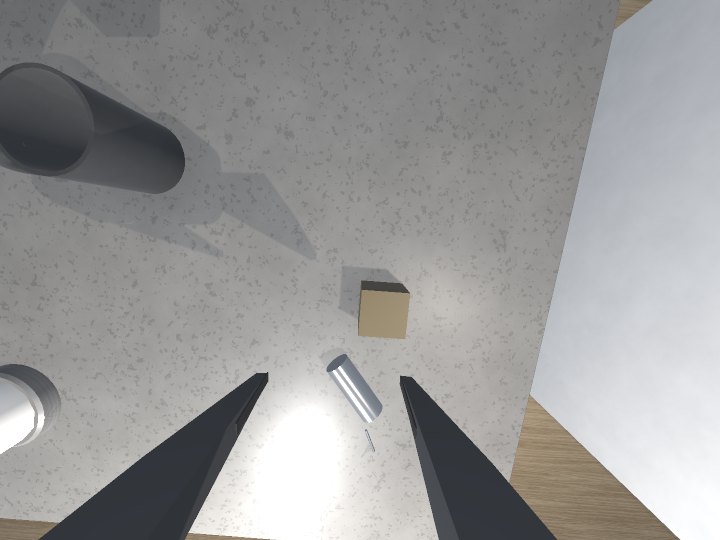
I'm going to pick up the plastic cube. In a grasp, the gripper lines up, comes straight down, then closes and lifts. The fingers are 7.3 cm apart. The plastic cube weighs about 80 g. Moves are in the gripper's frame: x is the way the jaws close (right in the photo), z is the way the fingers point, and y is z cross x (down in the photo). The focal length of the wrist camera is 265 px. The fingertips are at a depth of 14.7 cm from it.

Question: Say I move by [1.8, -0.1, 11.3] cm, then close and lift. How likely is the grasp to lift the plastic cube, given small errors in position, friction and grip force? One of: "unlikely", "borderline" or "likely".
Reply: unlikely
